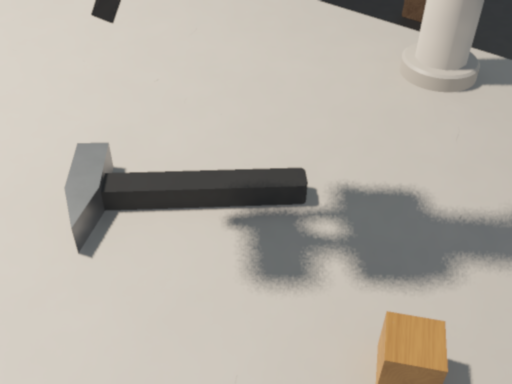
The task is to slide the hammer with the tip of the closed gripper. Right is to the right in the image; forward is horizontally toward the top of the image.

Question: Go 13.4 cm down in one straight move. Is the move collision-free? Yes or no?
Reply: Yes
